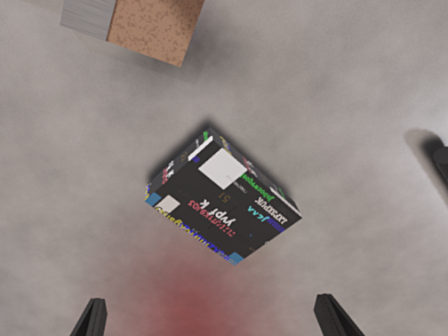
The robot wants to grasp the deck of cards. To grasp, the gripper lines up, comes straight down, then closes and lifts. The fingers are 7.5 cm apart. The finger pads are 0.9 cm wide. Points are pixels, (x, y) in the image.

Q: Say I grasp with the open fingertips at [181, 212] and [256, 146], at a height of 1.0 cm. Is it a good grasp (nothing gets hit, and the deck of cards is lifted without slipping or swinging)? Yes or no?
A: No
